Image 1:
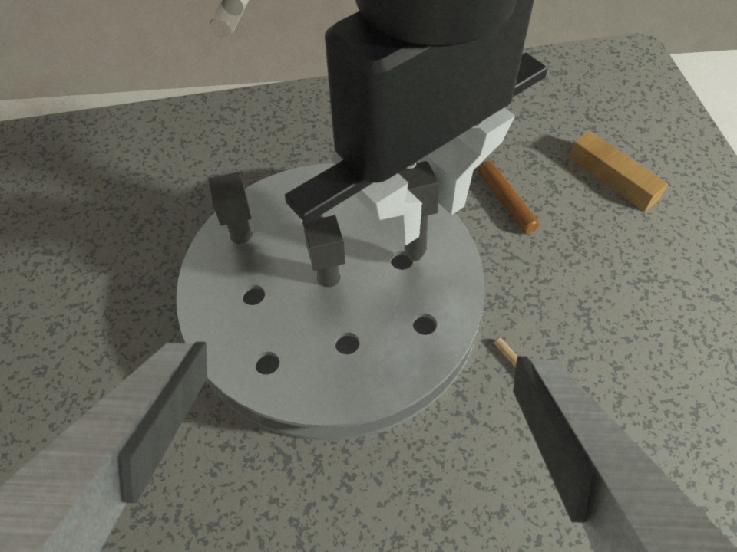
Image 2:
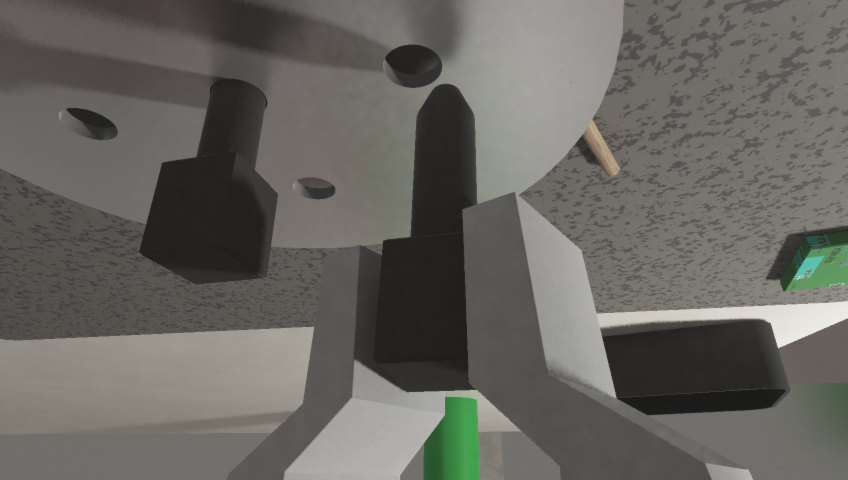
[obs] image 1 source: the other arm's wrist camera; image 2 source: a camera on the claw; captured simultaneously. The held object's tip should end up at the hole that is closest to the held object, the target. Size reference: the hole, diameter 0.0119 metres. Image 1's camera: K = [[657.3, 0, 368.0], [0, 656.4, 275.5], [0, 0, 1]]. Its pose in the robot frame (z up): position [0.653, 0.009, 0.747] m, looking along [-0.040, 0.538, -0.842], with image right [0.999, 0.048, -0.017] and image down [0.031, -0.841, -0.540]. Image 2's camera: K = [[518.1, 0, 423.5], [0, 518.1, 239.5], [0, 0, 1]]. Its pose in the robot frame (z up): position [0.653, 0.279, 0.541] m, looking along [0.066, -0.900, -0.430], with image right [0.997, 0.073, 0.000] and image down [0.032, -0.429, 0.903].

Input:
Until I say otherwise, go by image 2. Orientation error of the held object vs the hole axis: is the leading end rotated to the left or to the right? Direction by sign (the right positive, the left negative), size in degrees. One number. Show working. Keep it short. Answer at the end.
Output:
Leading end at (445, 95)
50 mm back along its center line: (443, 333)
If it were straight, that would be at (451, 342)
The difference has a component of 9.2 px to the left
At about 6.48 px/mm, that's 9.2 / 6.48 = 1.4 mm
Its tail end leans asin(1.4 / 50) = 2° that way, so its leading end points to the right
So: 2
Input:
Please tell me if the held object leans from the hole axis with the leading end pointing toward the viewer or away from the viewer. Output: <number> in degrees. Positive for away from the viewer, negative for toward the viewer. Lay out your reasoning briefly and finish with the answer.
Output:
If it were straight, the held object would be seen about 49° from end-on
It's seen about 44° from end-on
Its tail end leans 49 - 44 = 5° toward the viewer, so its leading end points away from the viewer
So: 5
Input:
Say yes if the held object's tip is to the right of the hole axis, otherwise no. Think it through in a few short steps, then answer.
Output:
Leading end at (445, 95), hole at (412, 67)
Gap along the axis ≈ 5.6 mm
Pushed straight in, it lands at (445, 73)
Its miss has a component of 32.6 px to the right
Scale that way ≈ 4.93 px/mm
Offset = 32.6 / 4.93 = 6.6 mm
So: Yes
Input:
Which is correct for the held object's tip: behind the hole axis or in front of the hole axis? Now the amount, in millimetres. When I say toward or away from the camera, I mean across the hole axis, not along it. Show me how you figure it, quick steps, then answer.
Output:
Image 2: leading end at (445, 95), hole at (412, 67)
Image 1: leading end at (415, 256), hole at (401, 260)
Let g be the gap along the axis, d the offset away from image 2's camera, and s the offset to the right in image 2
s ≈ 6.6 mm
In image 2 it looks 5.2 mm out along the axis: 0.72 g + 0.69 d - 0.03 s = 5.2
In image 1 it looks 2.1 mm out along the axis: 0.56 g - 0.82 d + 0.09 s = 2.1
Solving: g = 5.6 mm, d = 2.0 mm
So: 2.0 mm behind
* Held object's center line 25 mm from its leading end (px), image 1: (415, 223)
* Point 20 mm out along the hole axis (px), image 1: (402, 237)
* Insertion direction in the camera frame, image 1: [0.02, 0.54, 0.84]
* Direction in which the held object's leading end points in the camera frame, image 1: [0.05, 0.61, 0.79]
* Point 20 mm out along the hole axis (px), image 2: (411, 149)
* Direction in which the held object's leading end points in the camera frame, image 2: [0.03, -0.86, 0.51]
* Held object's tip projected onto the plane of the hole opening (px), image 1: (414, 262)
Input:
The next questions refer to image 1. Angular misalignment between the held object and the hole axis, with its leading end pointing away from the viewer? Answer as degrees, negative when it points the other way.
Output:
-5
